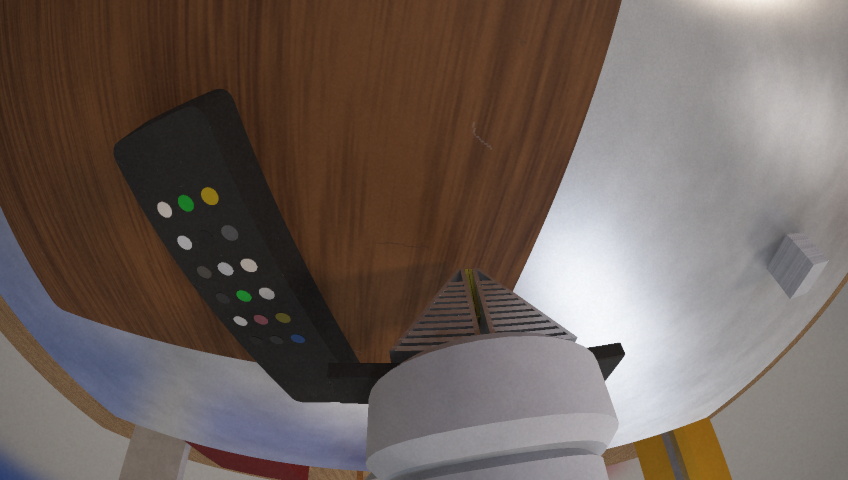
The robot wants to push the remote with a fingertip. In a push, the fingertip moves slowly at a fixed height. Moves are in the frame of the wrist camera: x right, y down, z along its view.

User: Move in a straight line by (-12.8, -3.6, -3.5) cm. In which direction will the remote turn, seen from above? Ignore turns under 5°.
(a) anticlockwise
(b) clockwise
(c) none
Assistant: a

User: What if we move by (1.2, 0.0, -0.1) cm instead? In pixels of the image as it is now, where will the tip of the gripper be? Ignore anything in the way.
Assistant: (495, 281)

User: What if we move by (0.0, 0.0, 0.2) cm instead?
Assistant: (466, 280)

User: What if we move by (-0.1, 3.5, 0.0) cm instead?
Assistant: (462, 360)

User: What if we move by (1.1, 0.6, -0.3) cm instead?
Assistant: (492, 295)

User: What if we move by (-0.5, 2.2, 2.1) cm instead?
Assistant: (449, 321)
